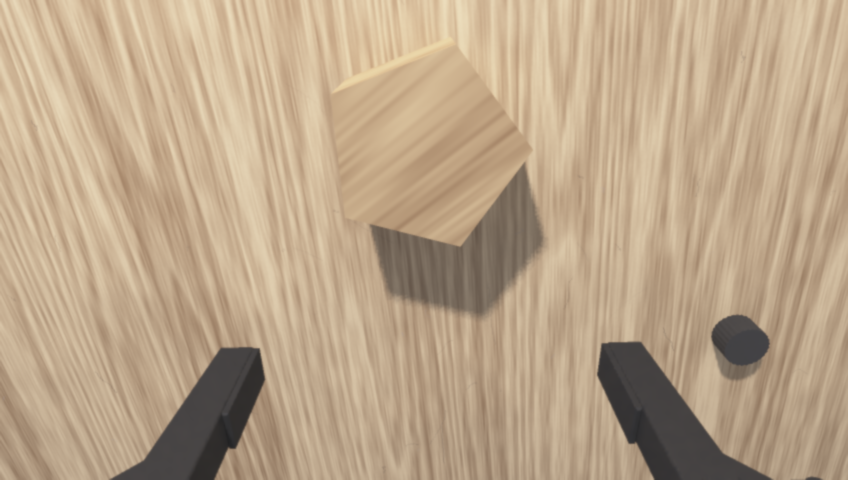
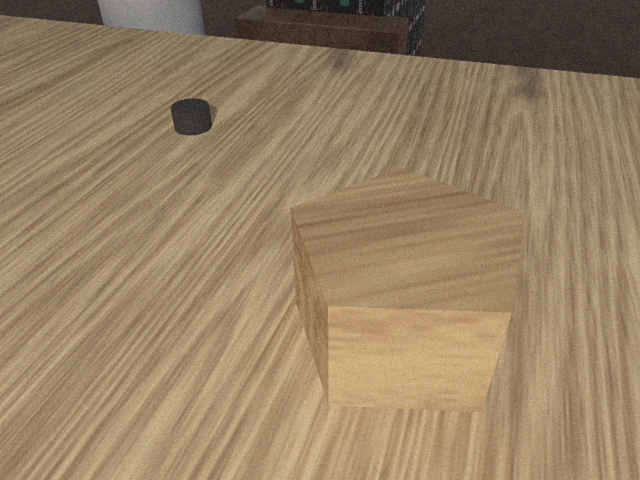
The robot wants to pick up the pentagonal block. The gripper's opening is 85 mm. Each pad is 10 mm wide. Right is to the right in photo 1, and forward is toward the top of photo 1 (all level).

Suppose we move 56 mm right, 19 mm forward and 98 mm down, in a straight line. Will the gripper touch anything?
Yes.
